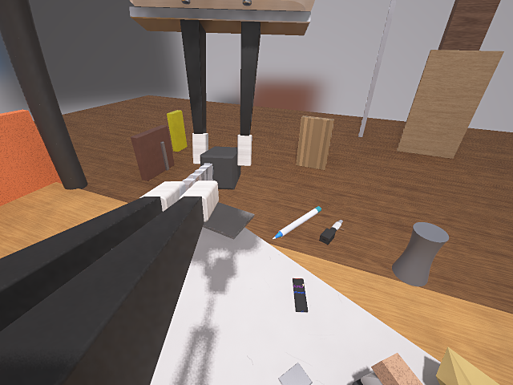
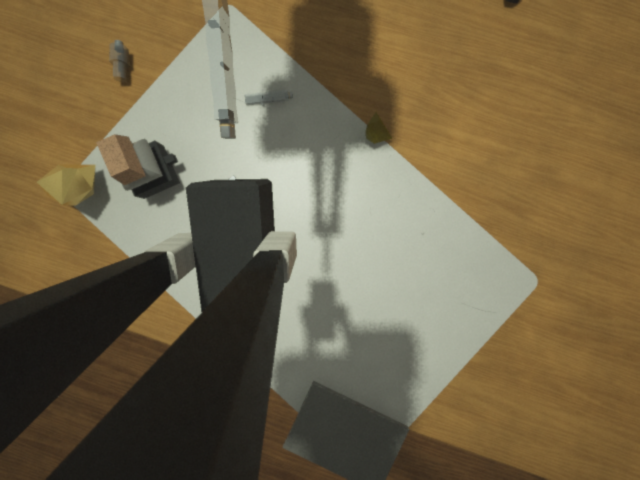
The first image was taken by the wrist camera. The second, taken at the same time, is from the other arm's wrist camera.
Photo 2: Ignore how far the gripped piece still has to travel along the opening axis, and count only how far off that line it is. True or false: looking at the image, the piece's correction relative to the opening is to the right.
True
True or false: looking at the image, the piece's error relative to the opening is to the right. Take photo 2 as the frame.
False
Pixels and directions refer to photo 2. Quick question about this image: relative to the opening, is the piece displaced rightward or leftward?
It's displaced leftward.
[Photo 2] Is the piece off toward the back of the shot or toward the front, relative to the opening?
Toward the front
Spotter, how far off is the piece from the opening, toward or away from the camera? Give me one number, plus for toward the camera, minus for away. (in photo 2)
+2 mm
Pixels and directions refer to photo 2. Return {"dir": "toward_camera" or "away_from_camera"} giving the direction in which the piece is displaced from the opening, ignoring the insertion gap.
{"dir": "toward_camera"}
